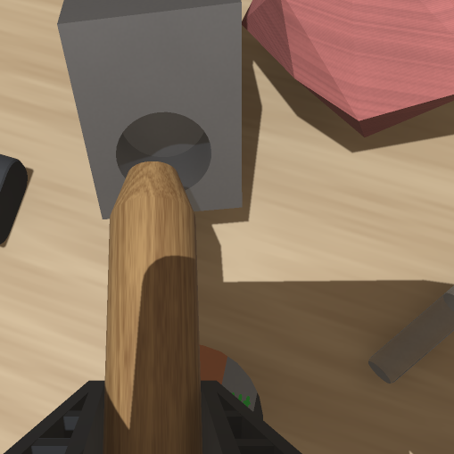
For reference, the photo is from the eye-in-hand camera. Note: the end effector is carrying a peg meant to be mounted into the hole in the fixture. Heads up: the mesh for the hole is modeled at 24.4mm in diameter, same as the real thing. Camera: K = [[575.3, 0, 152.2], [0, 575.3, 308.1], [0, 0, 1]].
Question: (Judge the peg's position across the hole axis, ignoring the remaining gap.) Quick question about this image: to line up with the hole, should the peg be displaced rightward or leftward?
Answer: It should be displaced rightward.

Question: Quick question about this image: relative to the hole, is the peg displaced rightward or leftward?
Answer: It's displaced leftward.

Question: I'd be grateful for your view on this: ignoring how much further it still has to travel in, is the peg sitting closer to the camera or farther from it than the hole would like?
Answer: closer

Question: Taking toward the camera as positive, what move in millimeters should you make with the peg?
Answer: -2.0 mm

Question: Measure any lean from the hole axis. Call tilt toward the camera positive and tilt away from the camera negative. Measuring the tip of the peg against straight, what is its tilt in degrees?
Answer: +22°

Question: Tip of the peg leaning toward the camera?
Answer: Yes
